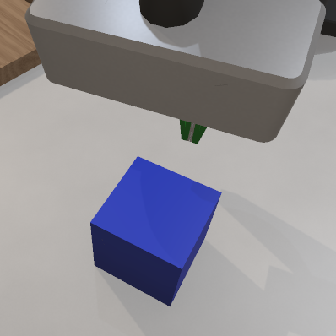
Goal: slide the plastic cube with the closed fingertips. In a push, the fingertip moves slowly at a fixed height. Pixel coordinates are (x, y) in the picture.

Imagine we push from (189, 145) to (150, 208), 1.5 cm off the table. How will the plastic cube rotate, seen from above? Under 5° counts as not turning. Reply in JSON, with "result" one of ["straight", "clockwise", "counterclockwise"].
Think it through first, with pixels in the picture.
In the picture, it goes mostly down.
The center of mass is at (153, 231). Projected to the push's height, it's at (152, 239).
The push's line passes left of the center of mass.
Pushing down, left of the center of mass, turns it counterclockwise.
Answer: {"result": "counterclockwise"}
